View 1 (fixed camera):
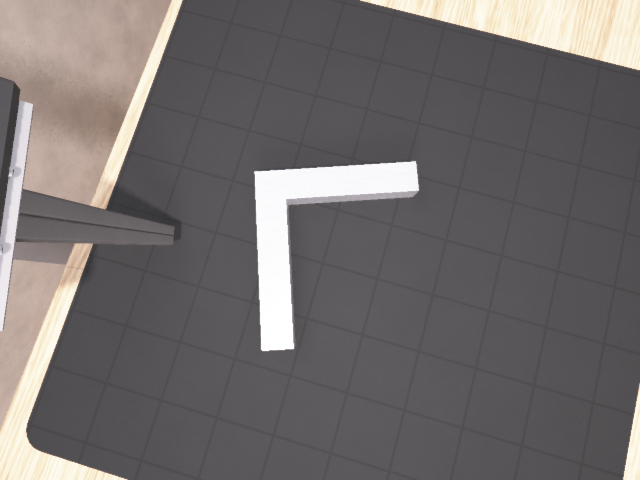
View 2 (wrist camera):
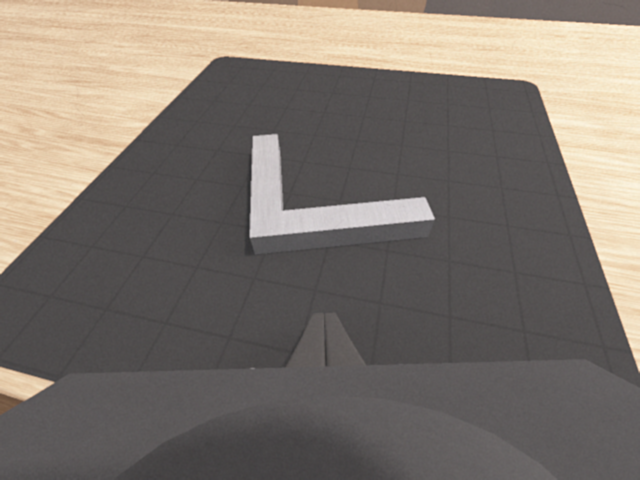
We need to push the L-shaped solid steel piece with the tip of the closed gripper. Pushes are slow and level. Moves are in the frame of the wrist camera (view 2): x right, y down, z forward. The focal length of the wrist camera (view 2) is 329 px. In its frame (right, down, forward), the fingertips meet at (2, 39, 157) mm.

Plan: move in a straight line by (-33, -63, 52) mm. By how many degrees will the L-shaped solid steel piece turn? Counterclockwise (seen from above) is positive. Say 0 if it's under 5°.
-22
